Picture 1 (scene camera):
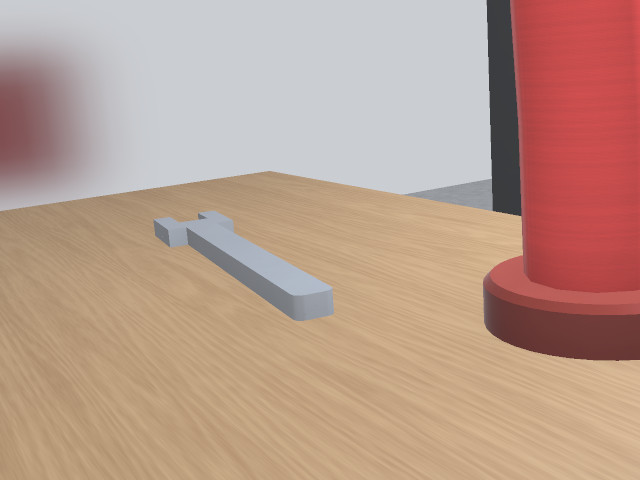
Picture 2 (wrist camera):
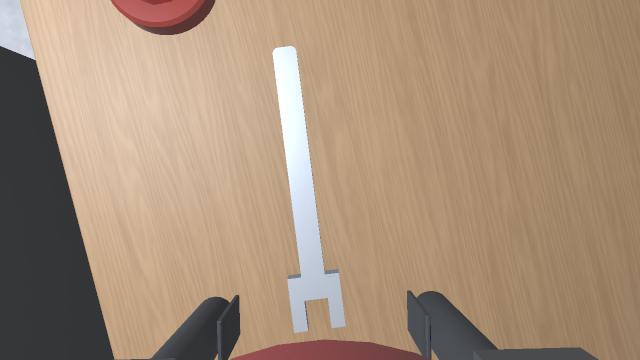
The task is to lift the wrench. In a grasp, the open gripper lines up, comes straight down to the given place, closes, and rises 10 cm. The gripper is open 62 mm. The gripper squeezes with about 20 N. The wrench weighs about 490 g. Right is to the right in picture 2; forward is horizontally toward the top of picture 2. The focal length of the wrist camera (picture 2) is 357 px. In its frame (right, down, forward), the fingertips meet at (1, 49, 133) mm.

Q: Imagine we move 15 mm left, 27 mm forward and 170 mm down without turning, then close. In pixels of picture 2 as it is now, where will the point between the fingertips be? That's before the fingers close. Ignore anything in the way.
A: (304, 202)

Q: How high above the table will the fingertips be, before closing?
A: 8 mm

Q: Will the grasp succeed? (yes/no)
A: yes
